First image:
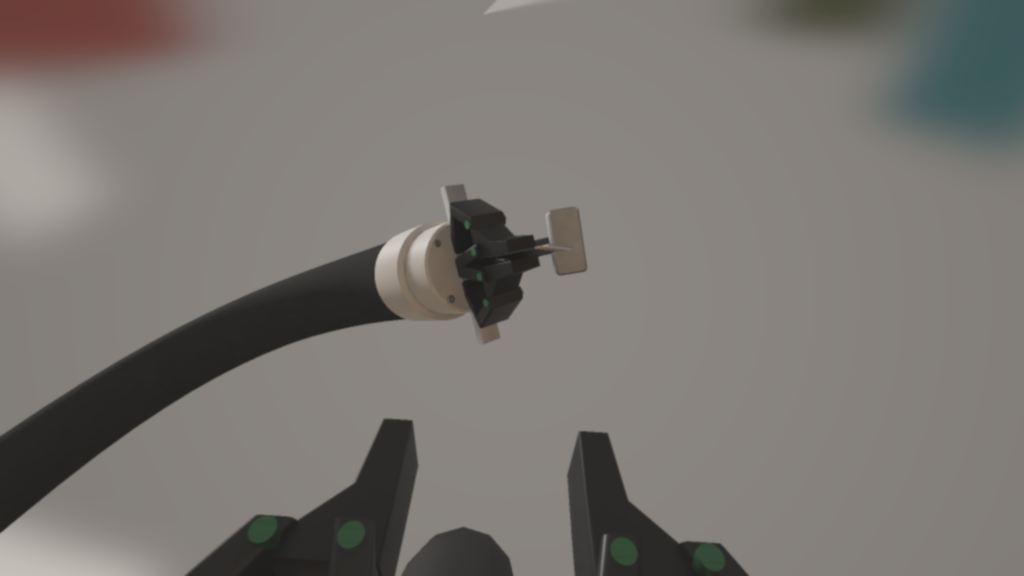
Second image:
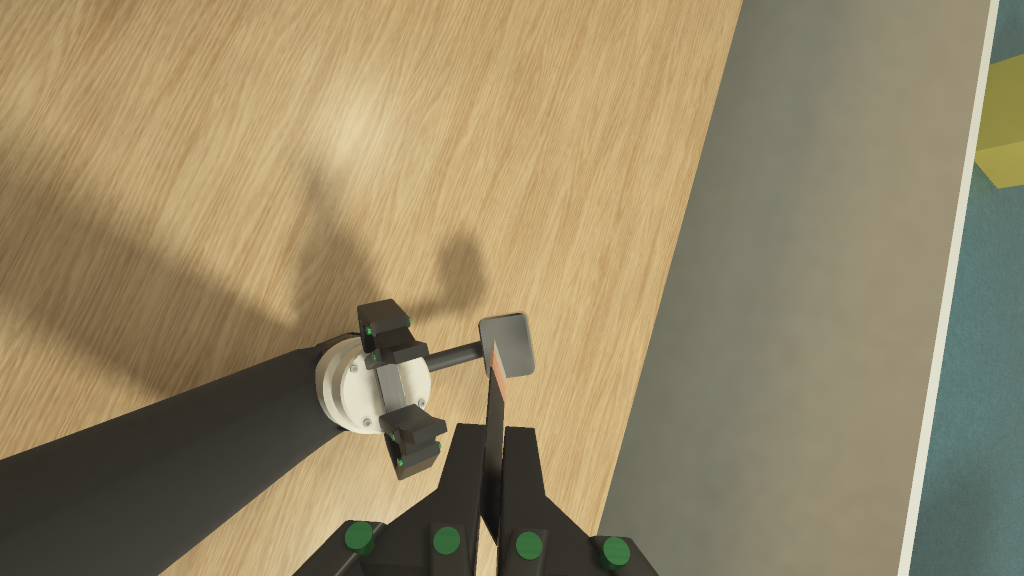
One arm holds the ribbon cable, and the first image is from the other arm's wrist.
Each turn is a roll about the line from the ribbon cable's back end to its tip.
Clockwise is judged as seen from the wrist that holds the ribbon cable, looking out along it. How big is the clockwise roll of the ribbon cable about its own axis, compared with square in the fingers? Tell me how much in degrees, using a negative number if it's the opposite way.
-15

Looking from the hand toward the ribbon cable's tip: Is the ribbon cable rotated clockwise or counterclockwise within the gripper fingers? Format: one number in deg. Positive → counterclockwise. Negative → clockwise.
15

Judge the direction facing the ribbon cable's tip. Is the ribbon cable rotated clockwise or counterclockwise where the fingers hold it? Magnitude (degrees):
clockwise, 15 degrees

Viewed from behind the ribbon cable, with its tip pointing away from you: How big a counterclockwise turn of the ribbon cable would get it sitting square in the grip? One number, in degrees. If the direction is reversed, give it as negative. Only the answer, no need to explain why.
-15
